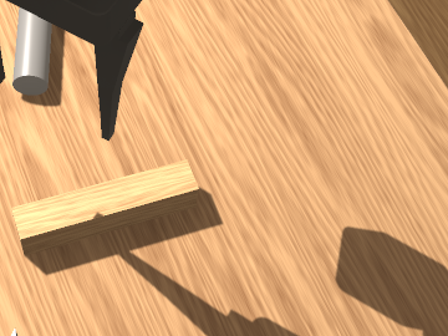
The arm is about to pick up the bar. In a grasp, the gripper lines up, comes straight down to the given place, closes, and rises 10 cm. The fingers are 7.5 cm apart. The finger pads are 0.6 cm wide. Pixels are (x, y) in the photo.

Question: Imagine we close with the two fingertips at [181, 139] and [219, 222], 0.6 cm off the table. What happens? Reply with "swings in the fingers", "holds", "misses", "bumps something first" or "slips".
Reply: misses
